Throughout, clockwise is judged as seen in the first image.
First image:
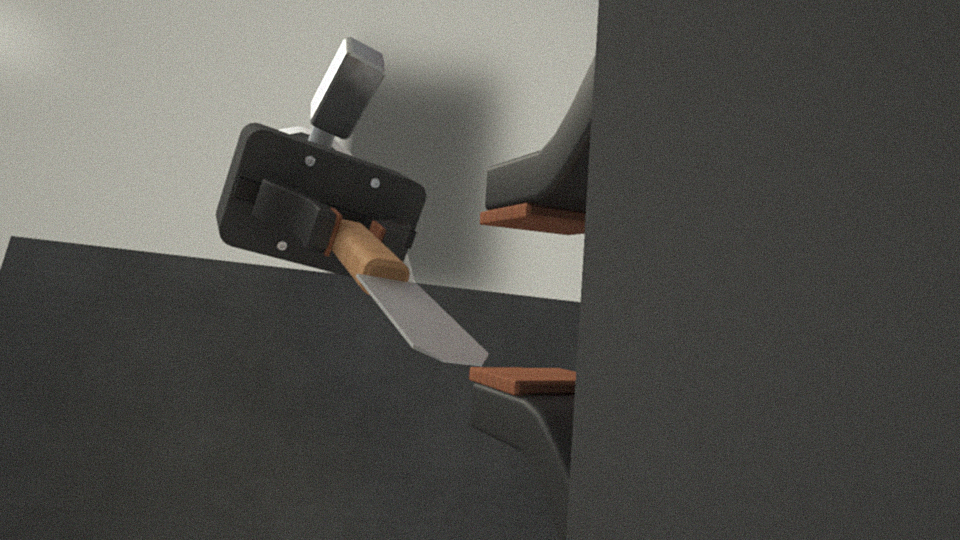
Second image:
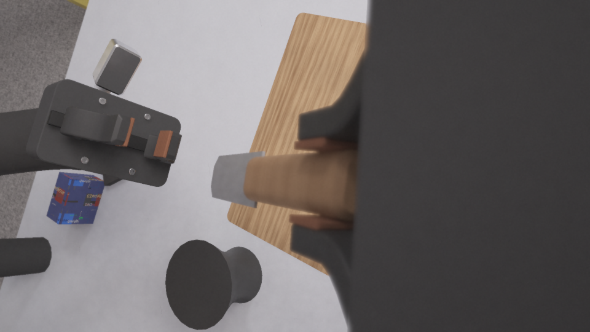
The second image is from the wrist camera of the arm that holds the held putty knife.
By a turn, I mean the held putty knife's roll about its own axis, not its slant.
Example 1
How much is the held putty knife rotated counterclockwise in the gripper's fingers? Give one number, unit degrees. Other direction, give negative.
5

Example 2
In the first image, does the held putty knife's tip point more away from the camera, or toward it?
Toward

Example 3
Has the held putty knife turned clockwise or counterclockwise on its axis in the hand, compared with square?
Counterclockwise
